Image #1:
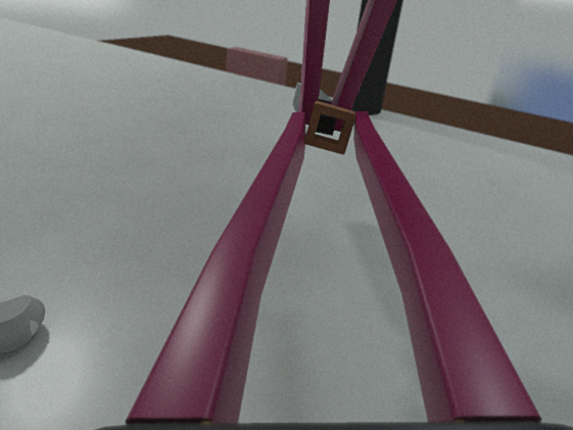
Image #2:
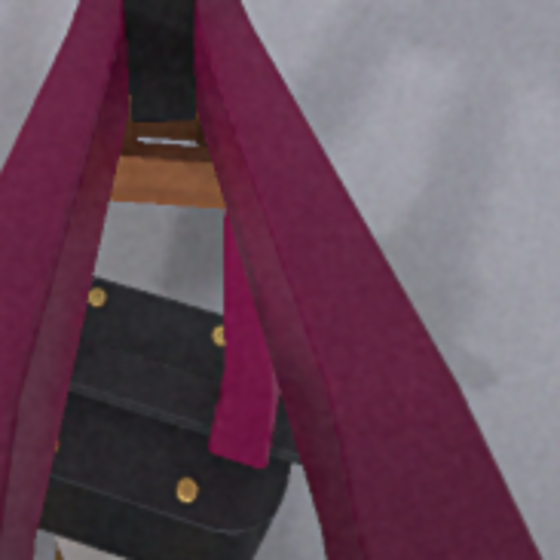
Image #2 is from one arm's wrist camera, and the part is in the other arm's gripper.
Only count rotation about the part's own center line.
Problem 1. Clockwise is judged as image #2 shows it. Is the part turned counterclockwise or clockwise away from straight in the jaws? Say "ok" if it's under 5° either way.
Counterclockwise
